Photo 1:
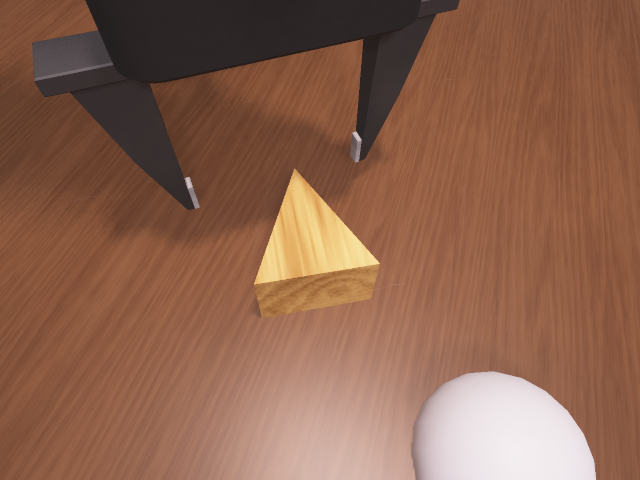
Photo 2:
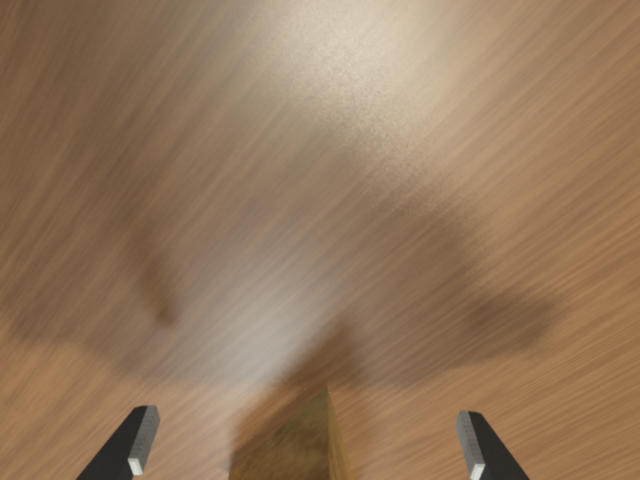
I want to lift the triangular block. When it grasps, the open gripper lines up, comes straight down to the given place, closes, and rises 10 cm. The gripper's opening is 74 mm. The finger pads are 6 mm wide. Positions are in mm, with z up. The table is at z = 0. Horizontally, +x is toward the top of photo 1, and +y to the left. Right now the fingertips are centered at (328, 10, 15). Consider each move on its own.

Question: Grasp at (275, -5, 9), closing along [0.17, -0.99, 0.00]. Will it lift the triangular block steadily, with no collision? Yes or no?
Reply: Yes

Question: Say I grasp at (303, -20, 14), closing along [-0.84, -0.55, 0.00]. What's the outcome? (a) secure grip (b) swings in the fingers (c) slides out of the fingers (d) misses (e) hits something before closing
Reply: d

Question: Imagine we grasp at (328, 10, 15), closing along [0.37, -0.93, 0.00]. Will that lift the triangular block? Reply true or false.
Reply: false

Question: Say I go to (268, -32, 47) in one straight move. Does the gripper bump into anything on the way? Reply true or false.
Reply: false

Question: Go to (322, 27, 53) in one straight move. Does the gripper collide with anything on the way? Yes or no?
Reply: No

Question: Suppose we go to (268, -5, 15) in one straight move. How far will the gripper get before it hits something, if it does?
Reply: All the way

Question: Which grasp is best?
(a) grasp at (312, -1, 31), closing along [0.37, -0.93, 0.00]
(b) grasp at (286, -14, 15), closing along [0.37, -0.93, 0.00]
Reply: (b)
